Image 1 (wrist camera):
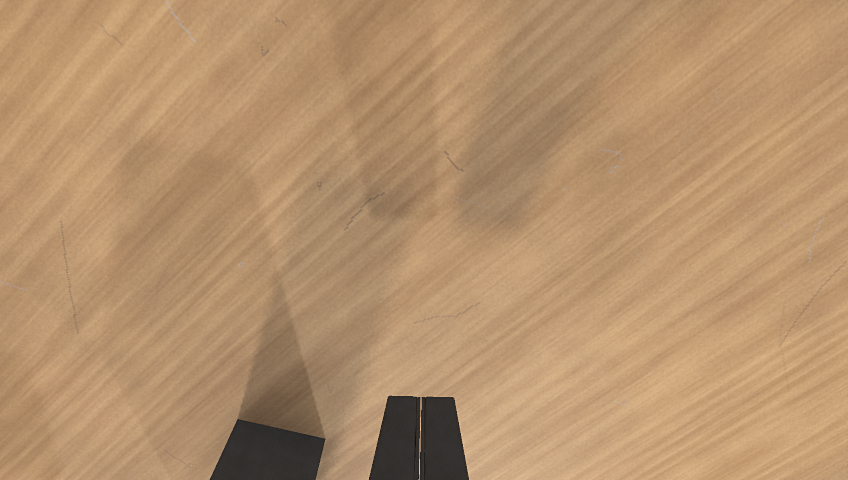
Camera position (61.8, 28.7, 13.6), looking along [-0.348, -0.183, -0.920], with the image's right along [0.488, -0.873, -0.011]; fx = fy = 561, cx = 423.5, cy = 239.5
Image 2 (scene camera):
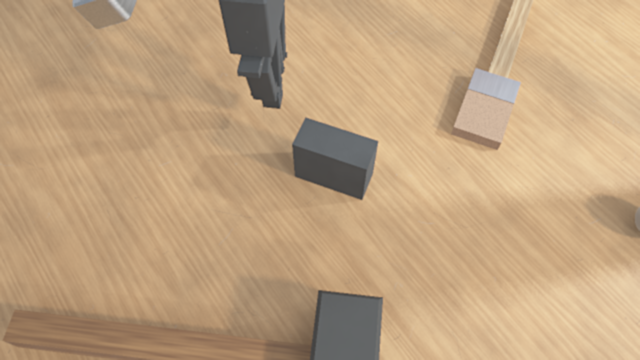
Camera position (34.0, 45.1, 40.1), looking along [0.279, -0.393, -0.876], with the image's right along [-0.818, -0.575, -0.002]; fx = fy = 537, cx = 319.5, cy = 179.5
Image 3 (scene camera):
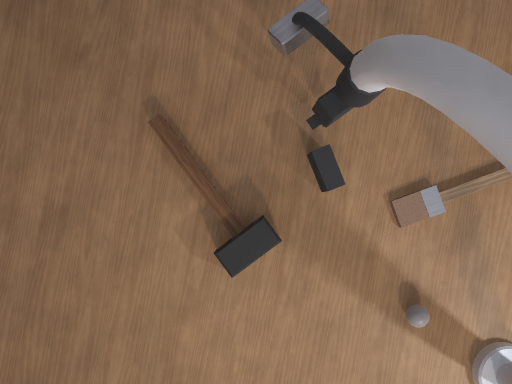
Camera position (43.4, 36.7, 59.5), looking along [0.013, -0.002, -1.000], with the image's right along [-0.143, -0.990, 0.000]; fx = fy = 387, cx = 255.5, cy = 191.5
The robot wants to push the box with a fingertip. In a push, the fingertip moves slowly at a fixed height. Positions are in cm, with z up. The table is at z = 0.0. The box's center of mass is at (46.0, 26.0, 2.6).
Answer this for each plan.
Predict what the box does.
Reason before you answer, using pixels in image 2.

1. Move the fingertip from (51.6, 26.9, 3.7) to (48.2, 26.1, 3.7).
Center of mass: (334, 159)
Path: (272, 127) to (311, 140)
Looking along the push, its line passes 0.4 cm left of the center of mass.
That leaves almost no lever to turn it.
Answer: It slides along with almost no turn.
